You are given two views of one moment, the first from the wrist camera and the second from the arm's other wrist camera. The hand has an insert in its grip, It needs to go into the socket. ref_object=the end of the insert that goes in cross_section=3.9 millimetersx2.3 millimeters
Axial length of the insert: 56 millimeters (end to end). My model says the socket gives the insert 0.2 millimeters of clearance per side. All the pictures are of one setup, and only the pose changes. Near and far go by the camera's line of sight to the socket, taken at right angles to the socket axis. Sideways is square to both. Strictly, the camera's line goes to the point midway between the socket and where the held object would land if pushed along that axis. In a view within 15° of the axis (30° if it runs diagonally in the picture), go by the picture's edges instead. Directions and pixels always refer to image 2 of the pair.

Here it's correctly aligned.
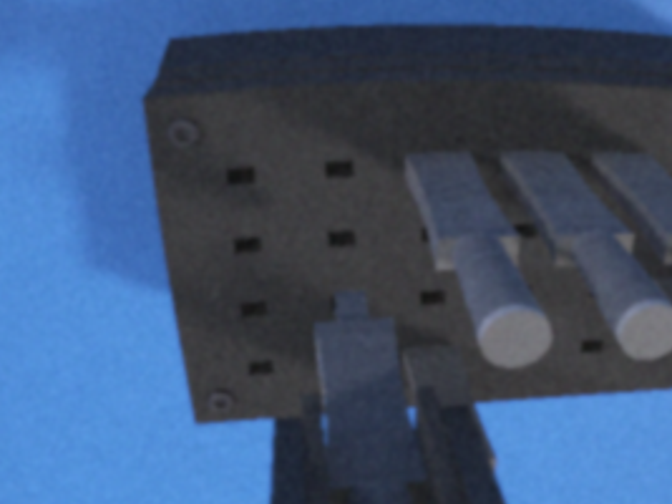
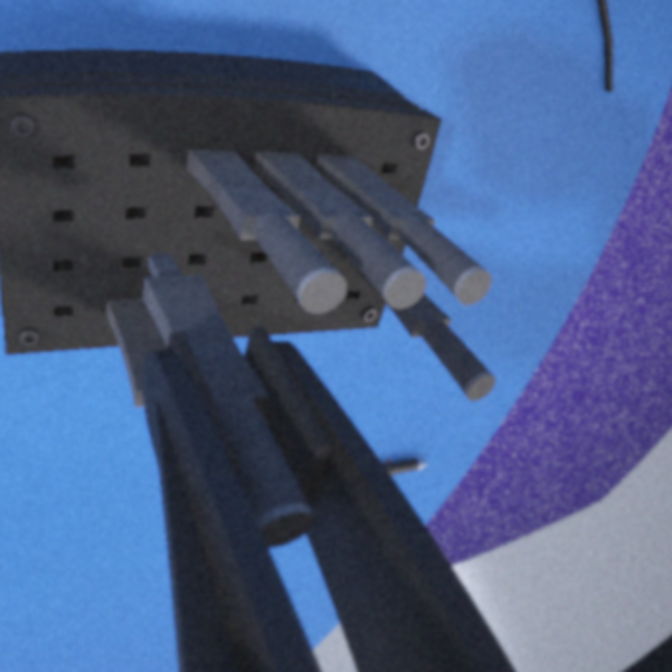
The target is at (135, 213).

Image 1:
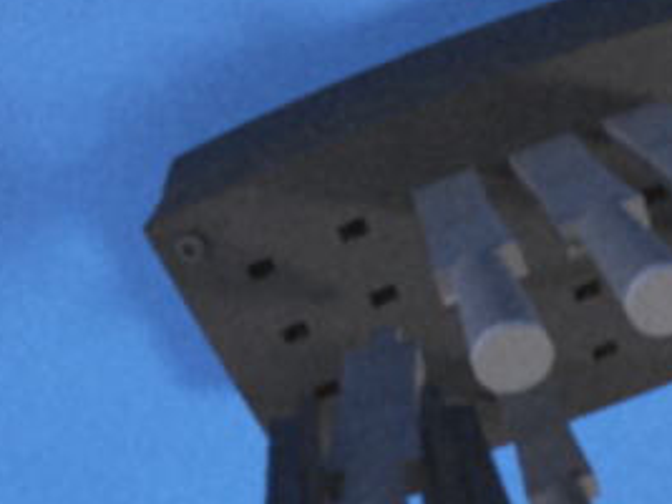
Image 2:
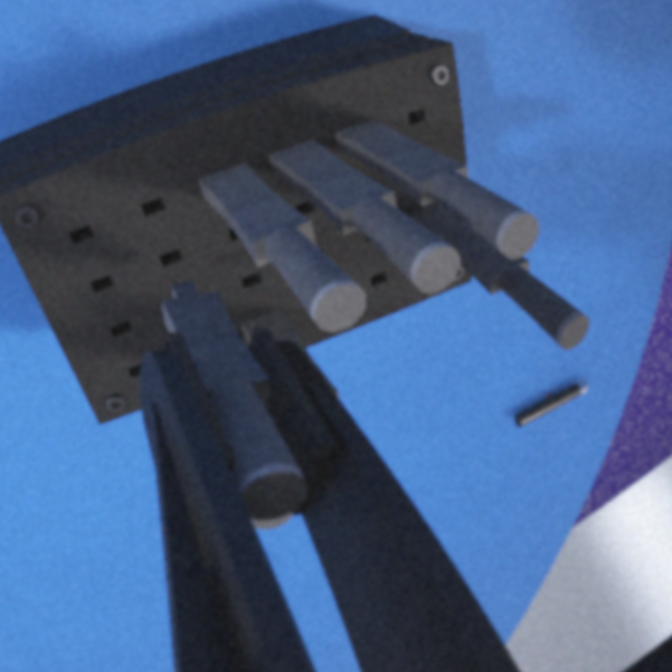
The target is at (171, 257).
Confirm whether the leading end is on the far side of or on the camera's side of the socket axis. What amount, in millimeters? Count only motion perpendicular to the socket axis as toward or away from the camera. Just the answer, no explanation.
Far side, 1 mm
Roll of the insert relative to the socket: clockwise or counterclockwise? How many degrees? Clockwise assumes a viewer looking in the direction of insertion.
Clockwise, 11 degrees
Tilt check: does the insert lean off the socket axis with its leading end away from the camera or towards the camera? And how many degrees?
Away, 8 degrees
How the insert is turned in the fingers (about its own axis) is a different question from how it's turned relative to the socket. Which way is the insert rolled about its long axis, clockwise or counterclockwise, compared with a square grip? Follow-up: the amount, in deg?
Counterclockwise, 10 degrees

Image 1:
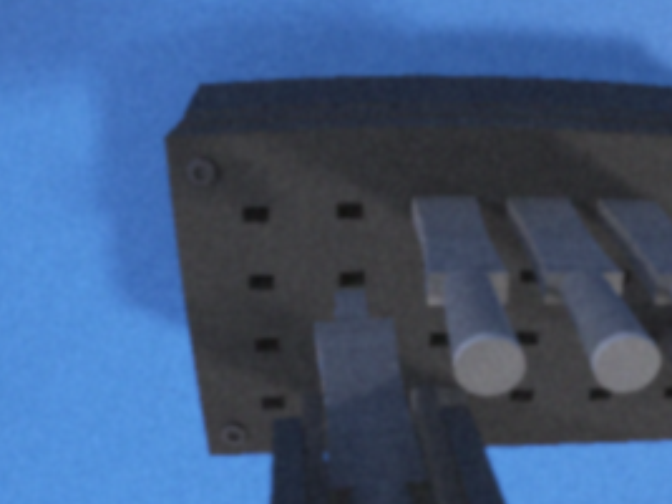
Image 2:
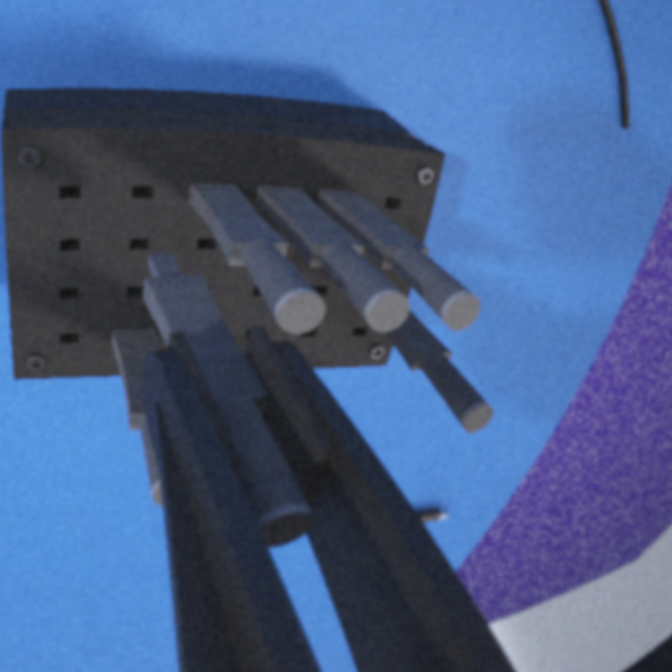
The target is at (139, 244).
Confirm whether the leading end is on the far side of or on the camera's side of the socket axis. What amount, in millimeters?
Camera's side, 5 mm
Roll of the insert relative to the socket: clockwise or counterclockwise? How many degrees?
0 degrees
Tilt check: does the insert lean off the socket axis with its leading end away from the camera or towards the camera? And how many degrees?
Towards, 6 degrees
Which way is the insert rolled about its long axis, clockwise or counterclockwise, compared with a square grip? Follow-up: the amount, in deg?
0 degrees

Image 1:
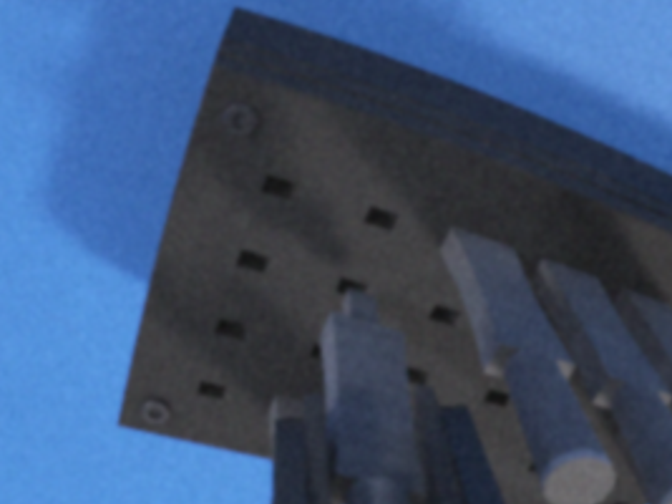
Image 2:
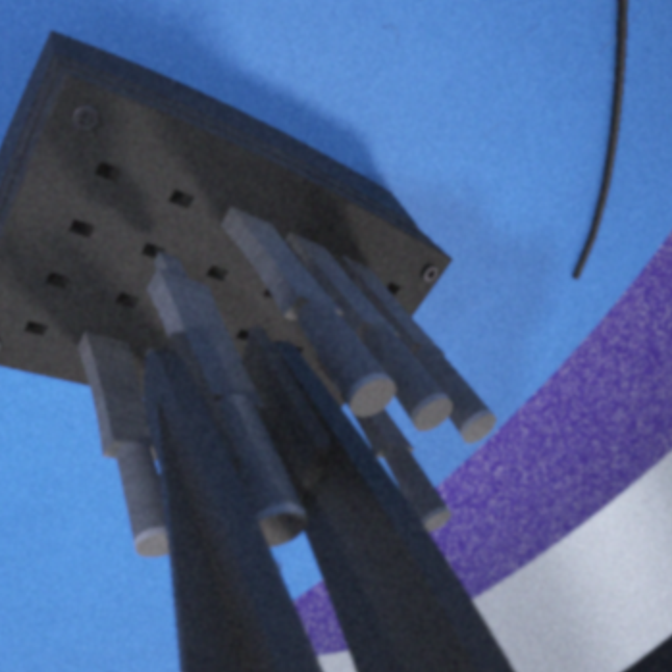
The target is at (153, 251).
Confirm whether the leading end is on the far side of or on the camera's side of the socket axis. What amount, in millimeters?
Camera's side, 1 mm
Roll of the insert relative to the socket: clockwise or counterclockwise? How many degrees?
Clockwise, 1 degree
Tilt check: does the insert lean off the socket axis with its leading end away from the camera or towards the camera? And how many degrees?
Away, 1 degree
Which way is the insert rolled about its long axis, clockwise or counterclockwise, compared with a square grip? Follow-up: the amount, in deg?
Clockwise, 22 degrees

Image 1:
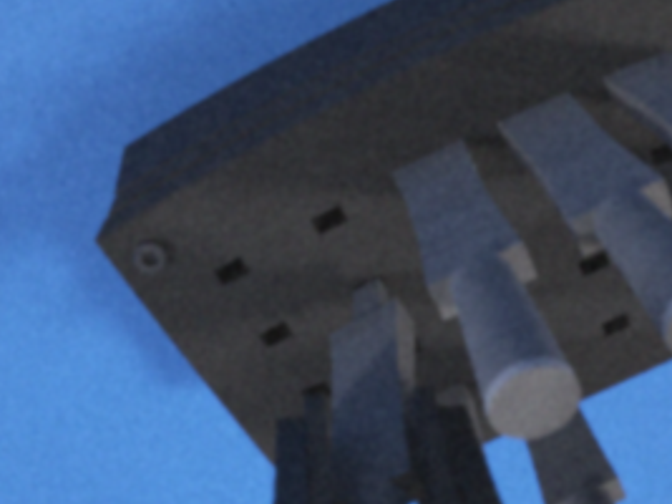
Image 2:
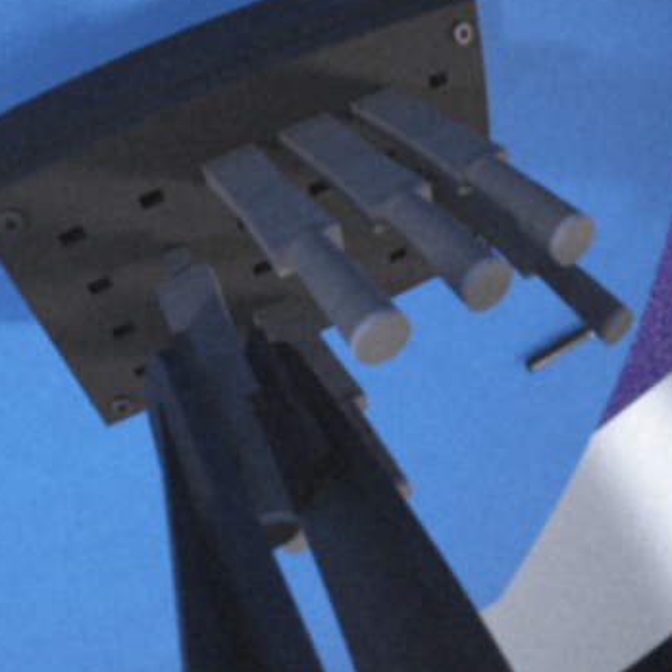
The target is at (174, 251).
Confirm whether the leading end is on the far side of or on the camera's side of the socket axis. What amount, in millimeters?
0 mm
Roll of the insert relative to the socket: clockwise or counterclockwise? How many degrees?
Counterclockwise, 6 degrees
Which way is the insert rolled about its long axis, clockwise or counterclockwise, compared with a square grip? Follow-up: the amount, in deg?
Counterclockwise, 32 degrees
